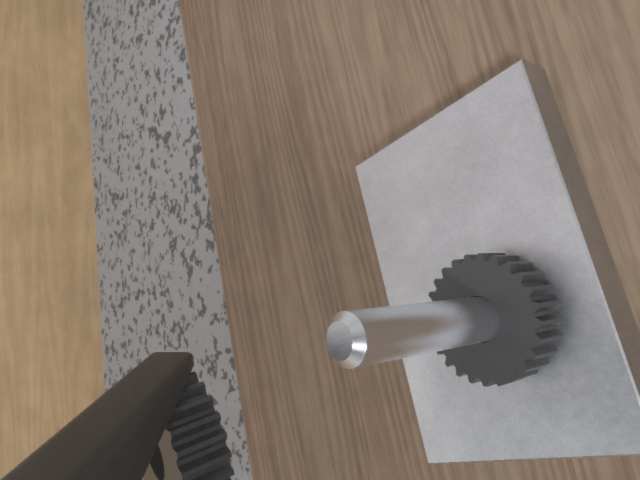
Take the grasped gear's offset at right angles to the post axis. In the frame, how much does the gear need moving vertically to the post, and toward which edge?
14.1 mm, toward the top edge

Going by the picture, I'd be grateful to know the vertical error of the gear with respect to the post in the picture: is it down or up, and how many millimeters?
Down, 14.1 mm

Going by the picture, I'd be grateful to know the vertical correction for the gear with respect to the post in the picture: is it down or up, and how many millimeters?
Up, 14.1 mm

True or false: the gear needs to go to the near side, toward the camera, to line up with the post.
True

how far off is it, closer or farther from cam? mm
farther, 45.5 mm

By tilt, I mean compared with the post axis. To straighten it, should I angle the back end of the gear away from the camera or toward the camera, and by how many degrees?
Toward the camera, 7 degrees

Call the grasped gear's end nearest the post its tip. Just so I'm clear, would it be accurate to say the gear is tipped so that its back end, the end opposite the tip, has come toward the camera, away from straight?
No

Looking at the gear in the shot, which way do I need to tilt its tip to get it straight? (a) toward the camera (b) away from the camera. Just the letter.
b

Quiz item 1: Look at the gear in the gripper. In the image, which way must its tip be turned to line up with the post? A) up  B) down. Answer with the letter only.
B
